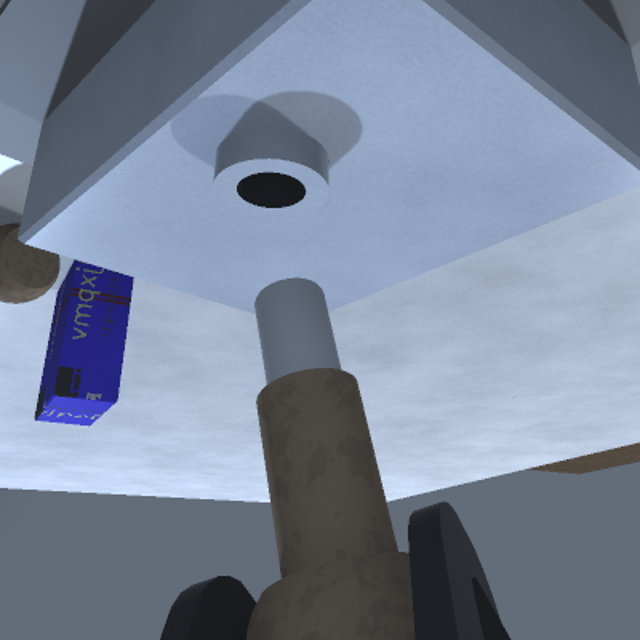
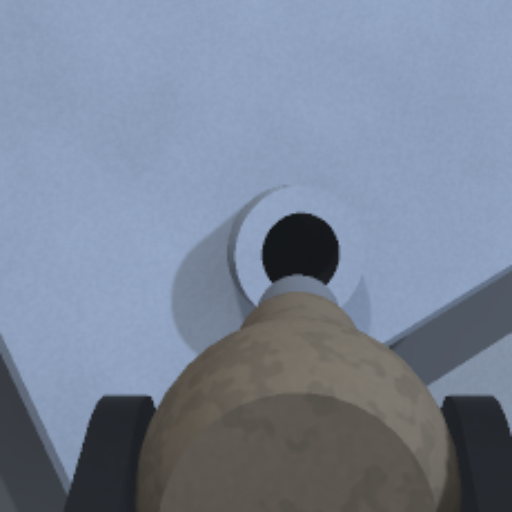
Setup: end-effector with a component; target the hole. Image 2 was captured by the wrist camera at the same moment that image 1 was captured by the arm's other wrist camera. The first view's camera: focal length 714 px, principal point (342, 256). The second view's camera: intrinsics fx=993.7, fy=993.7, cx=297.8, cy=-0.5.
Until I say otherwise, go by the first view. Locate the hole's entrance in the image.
(271, 190)
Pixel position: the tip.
(289, 298)
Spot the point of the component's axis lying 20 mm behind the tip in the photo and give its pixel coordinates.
(311, 416)
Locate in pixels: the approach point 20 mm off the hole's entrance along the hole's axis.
(267, 294)
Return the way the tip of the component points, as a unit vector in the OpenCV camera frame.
[-0.20, -0.78, 0.60]
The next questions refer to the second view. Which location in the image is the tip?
(298, 317)
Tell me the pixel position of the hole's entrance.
(301, 253)
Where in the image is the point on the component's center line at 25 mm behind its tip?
(298, 383)
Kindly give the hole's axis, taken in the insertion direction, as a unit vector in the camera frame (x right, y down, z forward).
[-0.25, 0.16, 0.95]
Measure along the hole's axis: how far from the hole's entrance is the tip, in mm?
23.9 mm
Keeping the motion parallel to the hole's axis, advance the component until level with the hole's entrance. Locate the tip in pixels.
(258, 294)
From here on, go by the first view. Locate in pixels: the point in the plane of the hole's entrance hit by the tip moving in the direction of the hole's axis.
(292, 166)
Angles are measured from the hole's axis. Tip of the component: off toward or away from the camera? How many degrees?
Away, 13°
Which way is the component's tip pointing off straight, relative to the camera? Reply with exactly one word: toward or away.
away
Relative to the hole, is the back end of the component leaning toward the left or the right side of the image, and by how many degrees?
Toward the right side, 10 degrees
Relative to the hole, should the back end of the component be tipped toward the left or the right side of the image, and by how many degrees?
Toward the left side, 10 degrees
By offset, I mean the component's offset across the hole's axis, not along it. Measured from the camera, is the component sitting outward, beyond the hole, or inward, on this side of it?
Inward
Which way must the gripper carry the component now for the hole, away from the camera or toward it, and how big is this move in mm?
Away from the camera, 8.1 mm.
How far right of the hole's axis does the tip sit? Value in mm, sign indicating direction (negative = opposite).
+3.5
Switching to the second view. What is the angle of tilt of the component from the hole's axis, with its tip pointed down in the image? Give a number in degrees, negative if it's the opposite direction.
-7
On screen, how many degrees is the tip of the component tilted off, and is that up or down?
7°, up
